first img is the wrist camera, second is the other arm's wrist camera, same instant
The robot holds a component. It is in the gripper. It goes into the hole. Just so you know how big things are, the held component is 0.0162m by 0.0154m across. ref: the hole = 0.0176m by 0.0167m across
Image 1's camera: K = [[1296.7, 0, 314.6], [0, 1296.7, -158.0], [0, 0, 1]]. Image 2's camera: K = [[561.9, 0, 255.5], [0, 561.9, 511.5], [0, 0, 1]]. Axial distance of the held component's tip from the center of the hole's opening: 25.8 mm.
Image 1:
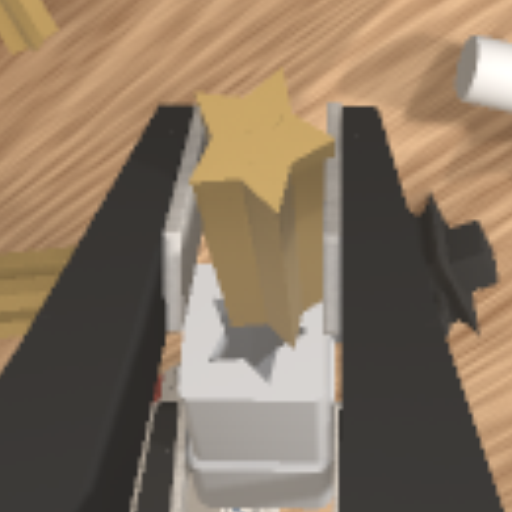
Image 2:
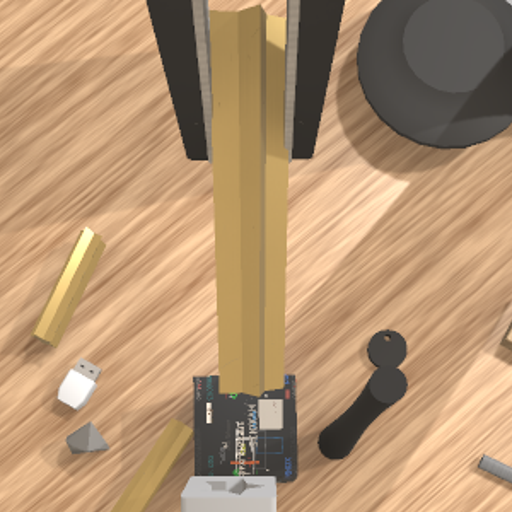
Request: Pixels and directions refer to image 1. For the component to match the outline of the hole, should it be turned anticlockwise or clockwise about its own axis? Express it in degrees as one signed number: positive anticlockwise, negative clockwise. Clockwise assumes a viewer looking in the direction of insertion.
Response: 0
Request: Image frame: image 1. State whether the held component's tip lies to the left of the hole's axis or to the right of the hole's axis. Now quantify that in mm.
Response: 4.4 mm right
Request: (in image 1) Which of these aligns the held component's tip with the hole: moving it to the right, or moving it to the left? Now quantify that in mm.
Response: 4.4 mm left
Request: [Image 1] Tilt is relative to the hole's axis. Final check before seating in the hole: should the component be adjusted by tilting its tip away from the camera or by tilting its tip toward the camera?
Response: It should be adjusted by tilting its tip 10° toward the camera.
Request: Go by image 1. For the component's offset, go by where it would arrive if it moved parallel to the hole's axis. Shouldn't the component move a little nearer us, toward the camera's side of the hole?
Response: No
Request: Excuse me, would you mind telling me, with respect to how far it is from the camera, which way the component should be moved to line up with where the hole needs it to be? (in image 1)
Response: Farther from the camera
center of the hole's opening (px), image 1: (254, 330)
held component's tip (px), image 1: (278, 293)
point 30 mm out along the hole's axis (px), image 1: (245, 254)
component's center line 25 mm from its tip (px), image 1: (272, 250)
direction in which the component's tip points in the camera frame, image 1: [0.01, 0.53, 0.85]
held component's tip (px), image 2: (248, 388)
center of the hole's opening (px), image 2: (230, 486)
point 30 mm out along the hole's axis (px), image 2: (229, 369)
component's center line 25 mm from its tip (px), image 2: (248, 277)
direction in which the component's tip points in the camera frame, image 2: [0.00, 0.89, 0.45]
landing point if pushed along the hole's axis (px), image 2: (249, 490)
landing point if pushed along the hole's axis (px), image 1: (283, 356)
